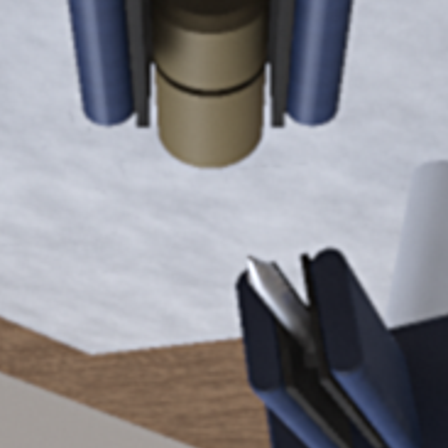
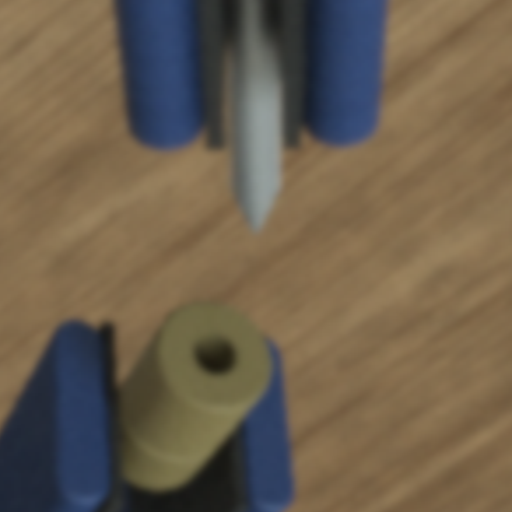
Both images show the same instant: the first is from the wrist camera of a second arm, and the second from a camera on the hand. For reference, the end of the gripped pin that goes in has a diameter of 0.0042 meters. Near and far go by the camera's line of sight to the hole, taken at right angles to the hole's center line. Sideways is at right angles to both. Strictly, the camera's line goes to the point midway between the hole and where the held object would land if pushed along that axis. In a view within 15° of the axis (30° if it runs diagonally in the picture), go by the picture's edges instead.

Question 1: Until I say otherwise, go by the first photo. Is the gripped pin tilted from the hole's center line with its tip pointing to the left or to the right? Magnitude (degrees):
left, 20°
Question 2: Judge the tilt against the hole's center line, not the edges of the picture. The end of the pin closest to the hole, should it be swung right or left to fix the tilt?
It should be swung right.
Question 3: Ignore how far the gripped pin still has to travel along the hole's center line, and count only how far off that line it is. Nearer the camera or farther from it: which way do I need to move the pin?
Farther from it.
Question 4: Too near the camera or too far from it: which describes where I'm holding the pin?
Too near the camera.
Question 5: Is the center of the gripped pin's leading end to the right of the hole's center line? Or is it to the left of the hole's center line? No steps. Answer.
right
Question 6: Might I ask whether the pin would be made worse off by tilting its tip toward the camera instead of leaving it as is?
Yes
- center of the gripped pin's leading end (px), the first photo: (249, 257)
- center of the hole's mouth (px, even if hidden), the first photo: (210, 128)
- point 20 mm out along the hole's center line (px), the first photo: (210, 223)
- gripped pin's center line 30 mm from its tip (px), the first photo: (306, 331)
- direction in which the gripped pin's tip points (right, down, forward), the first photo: [-0.34, -0.41, -0.85]
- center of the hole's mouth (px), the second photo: (215, 354)
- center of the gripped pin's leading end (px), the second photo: (255, 230)
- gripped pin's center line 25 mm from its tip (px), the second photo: (251, 35)
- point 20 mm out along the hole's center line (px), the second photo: (282, 265)
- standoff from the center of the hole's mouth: 27 mm
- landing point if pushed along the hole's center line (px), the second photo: (166, 357)
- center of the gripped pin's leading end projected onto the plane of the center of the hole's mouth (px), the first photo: (255, 134)
